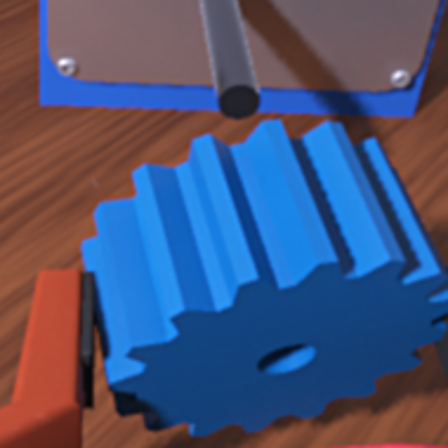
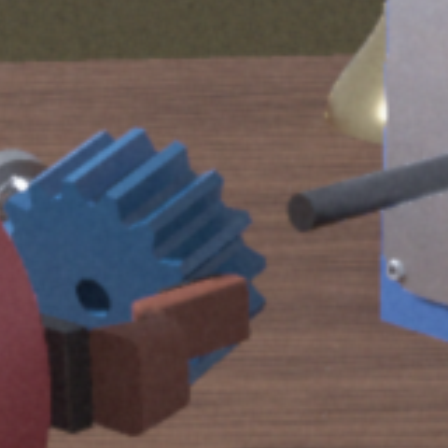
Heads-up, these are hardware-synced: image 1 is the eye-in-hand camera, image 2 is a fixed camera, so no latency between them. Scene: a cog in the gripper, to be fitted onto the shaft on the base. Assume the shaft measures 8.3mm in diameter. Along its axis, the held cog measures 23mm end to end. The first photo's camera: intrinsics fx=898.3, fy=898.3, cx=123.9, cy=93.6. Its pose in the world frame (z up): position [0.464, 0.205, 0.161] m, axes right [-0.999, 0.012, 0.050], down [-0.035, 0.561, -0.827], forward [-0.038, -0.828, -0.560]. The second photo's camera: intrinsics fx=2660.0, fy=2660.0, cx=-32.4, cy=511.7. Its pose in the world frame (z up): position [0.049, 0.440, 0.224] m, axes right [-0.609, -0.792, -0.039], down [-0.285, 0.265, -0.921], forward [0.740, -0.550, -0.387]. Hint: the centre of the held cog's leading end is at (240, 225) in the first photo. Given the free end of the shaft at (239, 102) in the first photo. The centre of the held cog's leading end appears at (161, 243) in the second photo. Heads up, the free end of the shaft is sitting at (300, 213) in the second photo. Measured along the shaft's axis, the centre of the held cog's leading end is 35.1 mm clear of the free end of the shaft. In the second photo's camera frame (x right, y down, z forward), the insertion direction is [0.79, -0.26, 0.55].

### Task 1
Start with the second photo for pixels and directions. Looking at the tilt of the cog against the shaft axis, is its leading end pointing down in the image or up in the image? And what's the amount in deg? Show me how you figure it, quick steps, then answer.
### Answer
Leading end at (161, 243)
20 mm back along its center line: (102, 290)
If it were straight, that would be at (86, 264)
The difference has a component of 28.7 px down in the image
At about 5.05 px/mm, that's 28.7 / 5.05 = 5.7 mm
Its back end leans asin(5.7 / 20) = 17° that way, so its leading end points up in the image
Final answer: 17° up
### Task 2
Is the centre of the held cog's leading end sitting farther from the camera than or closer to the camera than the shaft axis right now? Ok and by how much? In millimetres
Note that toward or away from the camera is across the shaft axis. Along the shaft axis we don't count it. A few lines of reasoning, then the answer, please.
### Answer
The second photo: leading end at (161, 243), shaft at (300, 213)
The first photo: leading end at (240, 225), shaft at (239, 102)
Let g be the gap along the axis, d the offset away from the second photo's camera, and s the offset downward in the second photo
s ≈ -1.6 mm
In the second photo it looks 28.5 mm out along the axis: 0.74 g + 0.67 d = 28.5
In the first photo it looks -3.8 mm across the axis (right is positive): -0.99 d + 0.1 s = -3.8
Solving: g = 35.2 mm, d = 3.7 mm
Final answer: 3.7 mm farther
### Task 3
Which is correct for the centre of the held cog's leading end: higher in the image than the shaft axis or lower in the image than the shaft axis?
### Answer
Higher
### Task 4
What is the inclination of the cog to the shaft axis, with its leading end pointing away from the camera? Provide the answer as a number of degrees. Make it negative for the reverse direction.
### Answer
5
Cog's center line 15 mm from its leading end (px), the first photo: (268, 309)
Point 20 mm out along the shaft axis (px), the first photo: (252, 167)
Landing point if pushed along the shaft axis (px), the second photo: (287, 208)
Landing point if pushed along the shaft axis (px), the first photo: (219, 101)
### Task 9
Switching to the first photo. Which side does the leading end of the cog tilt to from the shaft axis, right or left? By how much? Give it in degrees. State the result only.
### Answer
7° left
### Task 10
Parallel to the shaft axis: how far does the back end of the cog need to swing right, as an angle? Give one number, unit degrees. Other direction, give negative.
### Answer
-7
